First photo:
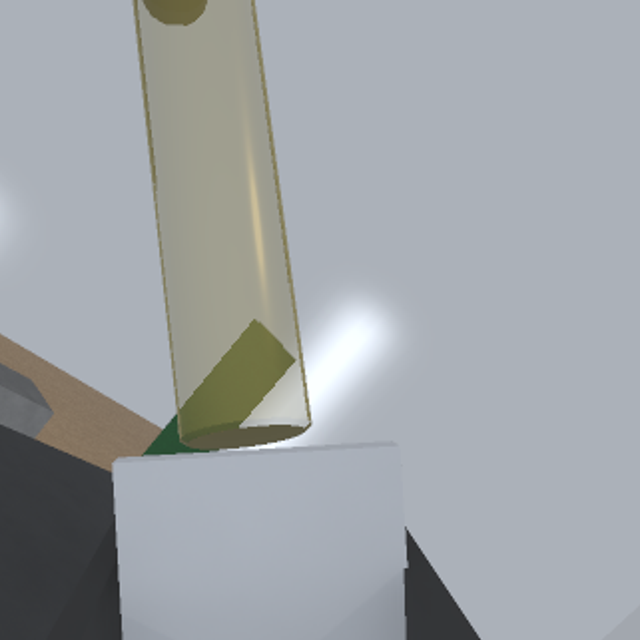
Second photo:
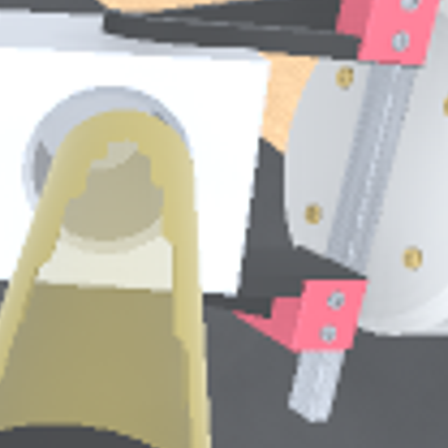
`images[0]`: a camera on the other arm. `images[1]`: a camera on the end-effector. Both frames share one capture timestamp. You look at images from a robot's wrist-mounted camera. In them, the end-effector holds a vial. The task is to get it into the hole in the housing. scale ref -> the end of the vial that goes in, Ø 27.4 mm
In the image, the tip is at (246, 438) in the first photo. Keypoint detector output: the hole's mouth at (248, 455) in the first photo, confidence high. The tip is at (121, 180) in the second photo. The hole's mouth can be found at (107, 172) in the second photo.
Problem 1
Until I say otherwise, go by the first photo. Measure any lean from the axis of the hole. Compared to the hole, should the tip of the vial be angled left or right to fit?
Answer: Left.
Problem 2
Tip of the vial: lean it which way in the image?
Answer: Left
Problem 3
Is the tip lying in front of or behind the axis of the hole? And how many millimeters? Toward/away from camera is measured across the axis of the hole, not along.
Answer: In front, 2.6 mm
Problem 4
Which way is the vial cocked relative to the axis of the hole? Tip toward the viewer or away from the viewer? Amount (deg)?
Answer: Toward, 6 degrees
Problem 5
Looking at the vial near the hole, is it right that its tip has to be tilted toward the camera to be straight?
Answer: No
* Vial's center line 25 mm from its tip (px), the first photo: (232, 322)
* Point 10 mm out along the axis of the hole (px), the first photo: (245, 408)
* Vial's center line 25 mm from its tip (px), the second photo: (115, 221)
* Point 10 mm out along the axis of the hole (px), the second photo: (110, 184)
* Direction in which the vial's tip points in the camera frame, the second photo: [0.15, -0.43, 0.89]
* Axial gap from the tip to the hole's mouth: 3.5 mm
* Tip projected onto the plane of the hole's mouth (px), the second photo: (120, 175)
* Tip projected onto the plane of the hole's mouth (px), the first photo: (247, 455)
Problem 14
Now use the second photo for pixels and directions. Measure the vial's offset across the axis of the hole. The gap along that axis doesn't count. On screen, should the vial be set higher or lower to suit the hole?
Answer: higher
